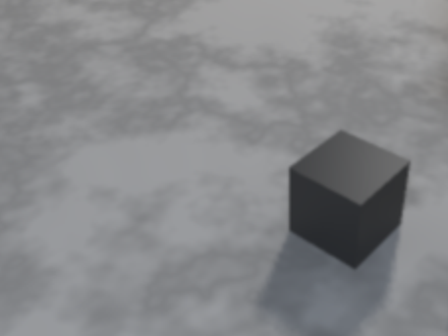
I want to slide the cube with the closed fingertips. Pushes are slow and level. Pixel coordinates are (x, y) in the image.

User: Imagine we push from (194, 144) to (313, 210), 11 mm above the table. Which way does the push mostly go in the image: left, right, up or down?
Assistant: right

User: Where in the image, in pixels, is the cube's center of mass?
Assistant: (347, 197)

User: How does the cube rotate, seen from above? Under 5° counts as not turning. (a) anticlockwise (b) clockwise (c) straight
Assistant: a
